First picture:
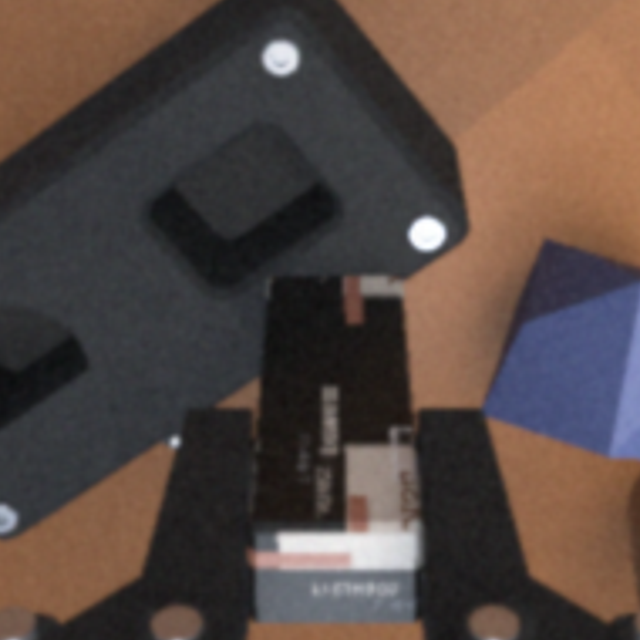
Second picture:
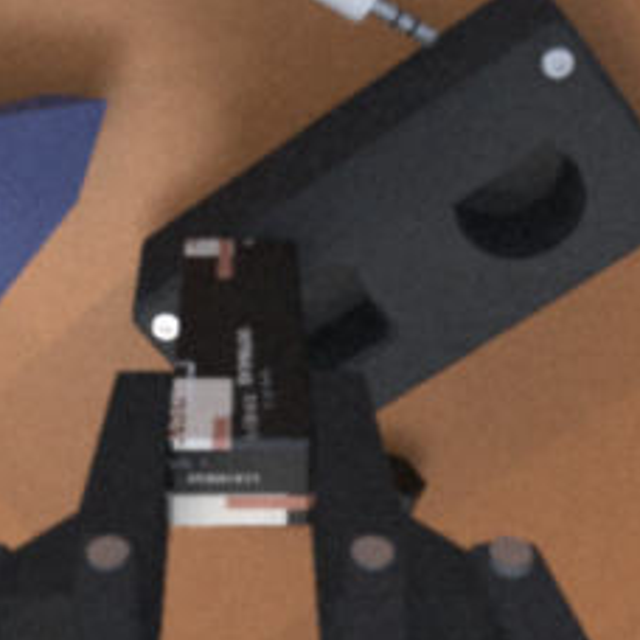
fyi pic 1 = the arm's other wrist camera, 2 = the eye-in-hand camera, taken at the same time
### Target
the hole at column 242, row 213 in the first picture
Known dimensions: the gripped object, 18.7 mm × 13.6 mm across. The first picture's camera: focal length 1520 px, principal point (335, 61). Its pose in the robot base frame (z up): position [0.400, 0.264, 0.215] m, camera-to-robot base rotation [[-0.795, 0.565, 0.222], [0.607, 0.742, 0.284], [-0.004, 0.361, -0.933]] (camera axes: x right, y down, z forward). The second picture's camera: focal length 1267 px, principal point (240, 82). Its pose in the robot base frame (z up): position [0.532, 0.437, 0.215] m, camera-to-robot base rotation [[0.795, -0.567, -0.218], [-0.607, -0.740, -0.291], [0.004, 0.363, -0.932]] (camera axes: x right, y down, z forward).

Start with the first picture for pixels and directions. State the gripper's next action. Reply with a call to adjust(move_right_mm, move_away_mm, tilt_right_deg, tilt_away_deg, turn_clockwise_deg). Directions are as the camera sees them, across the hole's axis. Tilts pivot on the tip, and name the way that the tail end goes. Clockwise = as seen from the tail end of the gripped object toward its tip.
adjust(-14.0, -13.3, 0, 0, -37)

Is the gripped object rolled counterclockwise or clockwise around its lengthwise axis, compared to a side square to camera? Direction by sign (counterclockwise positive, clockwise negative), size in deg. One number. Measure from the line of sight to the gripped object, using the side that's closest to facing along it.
0
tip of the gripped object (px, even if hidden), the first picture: (335, 315)
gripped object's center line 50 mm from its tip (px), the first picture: (335, 550)
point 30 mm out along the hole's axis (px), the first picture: (226, 326)
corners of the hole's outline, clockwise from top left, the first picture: (139, 212), (266, 122), (344, 214), (218, 300)
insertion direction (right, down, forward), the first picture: [0.00, -0.36, 0.93]
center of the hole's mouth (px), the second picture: (314, 334)
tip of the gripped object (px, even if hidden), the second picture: (240, 272)
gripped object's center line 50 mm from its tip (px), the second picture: (240, 464)
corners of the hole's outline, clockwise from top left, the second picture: (233, 333), (338, 264), (396, 334), (292, 400)
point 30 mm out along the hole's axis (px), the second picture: (326, 442)
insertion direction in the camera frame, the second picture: [0.00, -0.36, 0.93]
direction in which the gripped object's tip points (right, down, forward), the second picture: [0.00, -0.36, 0.93]
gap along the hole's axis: 3 mm
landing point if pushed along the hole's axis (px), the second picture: (240, 262)
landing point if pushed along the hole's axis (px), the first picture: (335, 303)
